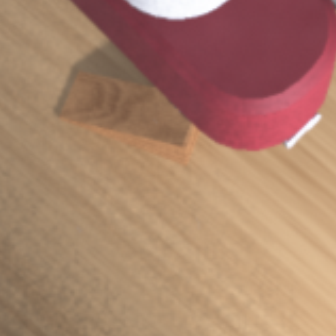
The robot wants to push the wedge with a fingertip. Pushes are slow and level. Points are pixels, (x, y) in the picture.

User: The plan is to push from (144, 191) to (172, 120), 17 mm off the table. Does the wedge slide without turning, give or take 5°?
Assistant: No.
